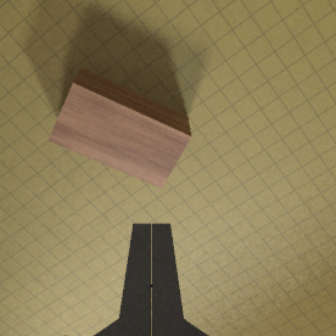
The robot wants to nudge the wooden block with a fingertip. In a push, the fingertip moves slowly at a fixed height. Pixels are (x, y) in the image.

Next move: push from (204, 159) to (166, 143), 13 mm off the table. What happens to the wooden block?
It slides along with almost no turn.
